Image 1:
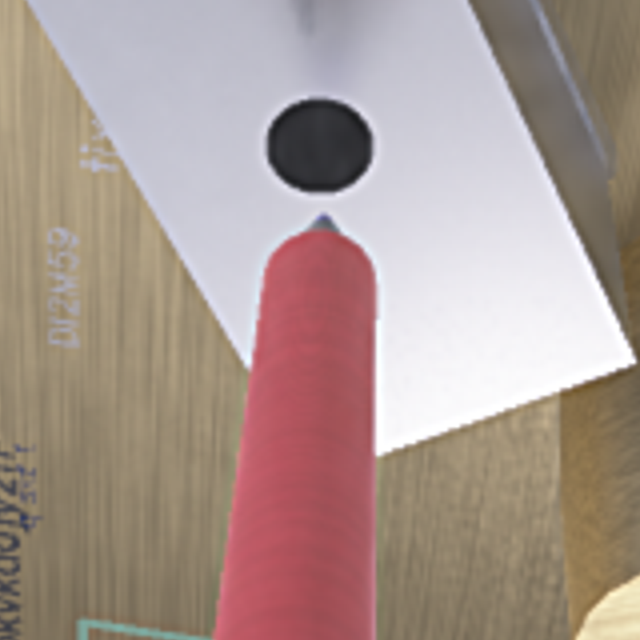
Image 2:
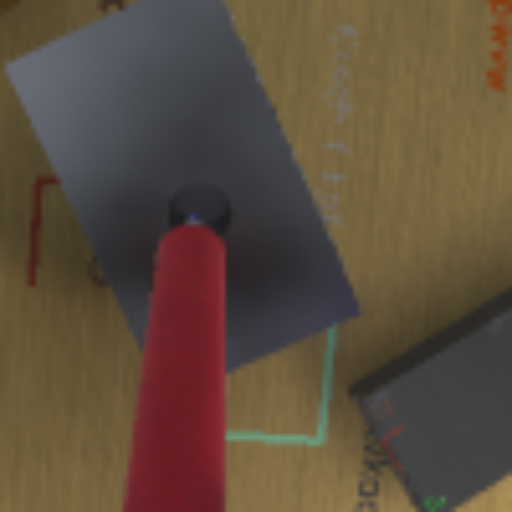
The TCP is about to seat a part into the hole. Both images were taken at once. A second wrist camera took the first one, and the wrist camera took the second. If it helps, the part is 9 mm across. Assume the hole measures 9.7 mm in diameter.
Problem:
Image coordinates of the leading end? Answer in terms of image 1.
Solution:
(324, 218)
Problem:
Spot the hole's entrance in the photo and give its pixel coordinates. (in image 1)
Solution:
(319, 147)
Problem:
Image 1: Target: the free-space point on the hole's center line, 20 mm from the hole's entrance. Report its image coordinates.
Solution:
(313, 269)
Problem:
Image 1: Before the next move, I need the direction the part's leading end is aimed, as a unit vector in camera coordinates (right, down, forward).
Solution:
[0.03, -0.46, 0.89]
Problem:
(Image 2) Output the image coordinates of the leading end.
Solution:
(194, 219)
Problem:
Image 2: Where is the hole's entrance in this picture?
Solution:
(199, 213)
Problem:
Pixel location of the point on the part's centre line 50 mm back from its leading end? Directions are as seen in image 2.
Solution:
(183, 368)
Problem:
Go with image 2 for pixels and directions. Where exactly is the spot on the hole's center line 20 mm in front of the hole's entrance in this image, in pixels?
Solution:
(197, 230)
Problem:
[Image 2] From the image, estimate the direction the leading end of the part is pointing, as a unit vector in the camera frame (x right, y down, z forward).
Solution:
[0.03, -0.46, 0.89]
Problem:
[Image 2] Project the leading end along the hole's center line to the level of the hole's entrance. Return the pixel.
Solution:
(195, 210)
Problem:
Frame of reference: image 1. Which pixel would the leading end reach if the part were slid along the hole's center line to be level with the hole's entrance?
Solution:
(327, 152)
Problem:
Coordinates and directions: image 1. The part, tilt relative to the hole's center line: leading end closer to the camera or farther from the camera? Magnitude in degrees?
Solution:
Farther, 12°
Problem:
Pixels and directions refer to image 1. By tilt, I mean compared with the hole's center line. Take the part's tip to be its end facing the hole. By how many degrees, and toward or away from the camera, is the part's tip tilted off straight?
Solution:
12 degrees, away from the camera.
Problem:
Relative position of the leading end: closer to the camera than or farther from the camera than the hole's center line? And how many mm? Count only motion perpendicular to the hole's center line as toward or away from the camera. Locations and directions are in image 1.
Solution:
Farther, 0.5 mm
